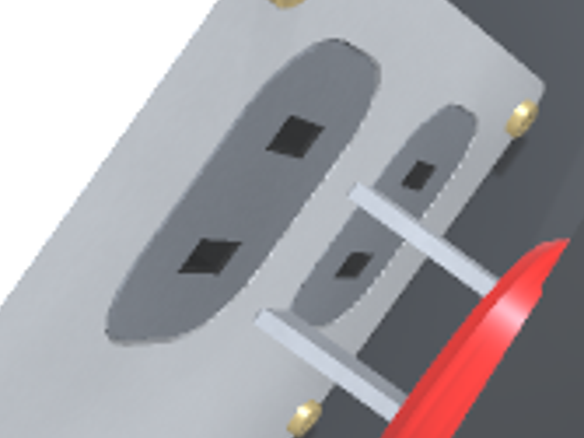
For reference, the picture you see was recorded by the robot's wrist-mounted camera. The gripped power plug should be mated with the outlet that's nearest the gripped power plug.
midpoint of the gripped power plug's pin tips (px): [314, 252]
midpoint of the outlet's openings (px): [253, 197]
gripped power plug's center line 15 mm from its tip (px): [462, 360]
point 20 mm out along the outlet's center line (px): [444, 336]
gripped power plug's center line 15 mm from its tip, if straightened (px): [462, 360]
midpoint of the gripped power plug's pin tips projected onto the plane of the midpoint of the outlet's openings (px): [232, 192]

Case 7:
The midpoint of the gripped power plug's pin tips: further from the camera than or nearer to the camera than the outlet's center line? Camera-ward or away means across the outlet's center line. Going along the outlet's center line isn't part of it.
nearer

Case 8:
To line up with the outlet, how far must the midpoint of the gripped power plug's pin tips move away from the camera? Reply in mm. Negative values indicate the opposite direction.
4.5

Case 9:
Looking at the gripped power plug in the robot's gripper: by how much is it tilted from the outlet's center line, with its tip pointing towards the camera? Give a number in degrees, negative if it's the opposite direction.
0

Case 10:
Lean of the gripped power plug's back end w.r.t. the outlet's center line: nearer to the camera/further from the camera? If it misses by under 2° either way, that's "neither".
neither

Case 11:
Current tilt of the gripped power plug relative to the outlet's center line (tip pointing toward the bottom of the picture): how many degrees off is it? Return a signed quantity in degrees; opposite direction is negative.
0
